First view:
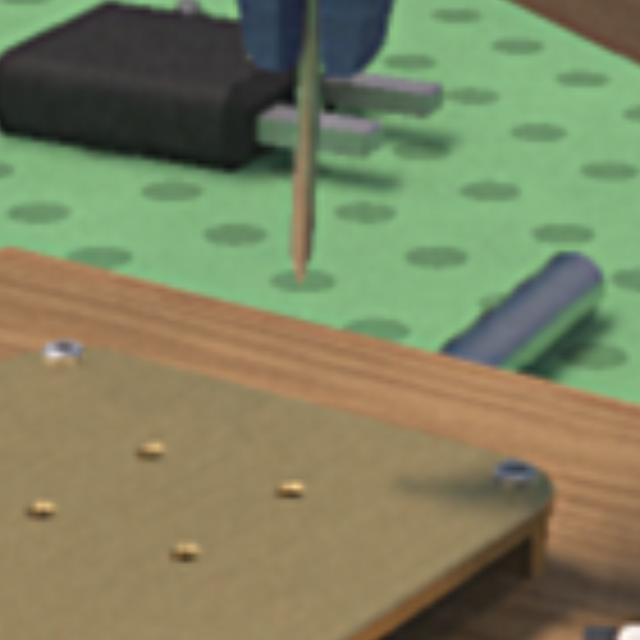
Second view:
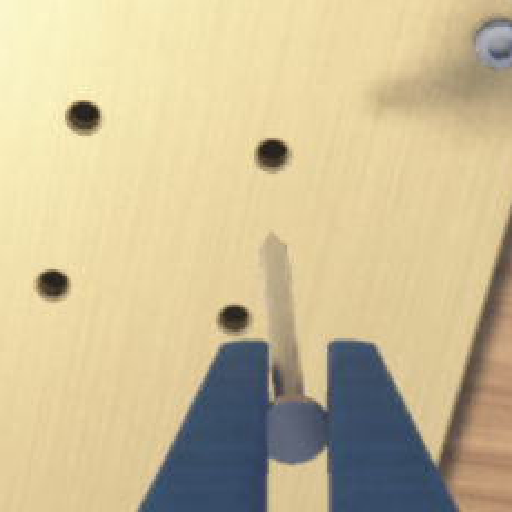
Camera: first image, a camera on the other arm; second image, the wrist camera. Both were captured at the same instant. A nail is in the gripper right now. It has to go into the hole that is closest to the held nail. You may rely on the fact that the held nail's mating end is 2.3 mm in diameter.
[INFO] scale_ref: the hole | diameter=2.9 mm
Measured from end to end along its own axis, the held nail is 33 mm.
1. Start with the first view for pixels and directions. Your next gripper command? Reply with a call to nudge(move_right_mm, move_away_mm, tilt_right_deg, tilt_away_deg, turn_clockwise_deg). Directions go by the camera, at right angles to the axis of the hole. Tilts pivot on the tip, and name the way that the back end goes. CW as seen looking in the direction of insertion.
nudge(-1.1, -2.3, -3, 0, 0)
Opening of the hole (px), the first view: (289, 491)
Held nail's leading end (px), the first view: (299, 283)
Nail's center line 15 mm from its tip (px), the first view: (307, 140)
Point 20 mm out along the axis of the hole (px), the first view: (288, 306)
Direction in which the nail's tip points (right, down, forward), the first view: [-0.10, 0.91, 0.39]
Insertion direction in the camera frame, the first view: [-0.04, 0.92, 0.39]
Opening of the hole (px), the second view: (273, 155)
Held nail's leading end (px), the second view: (271, 233)
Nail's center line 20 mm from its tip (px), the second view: (284, 346)
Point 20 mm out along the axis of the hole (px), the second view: (270, 252)
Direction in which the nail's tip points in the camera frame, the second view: [-0.06, -0.46, 0.88]
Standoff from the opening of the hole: 22 mm
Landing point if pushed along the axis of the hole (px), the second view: (274, 129)
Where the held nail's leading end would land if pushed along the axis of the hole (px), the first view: (300, 482)
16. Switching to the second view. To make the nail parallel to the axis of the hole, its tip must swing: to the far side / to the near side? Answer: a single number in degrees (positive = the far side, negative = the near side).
-1.0
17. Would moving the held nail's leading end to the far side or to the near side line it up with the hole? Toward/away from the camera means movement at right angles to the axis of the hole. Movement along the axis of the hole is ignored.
Far side
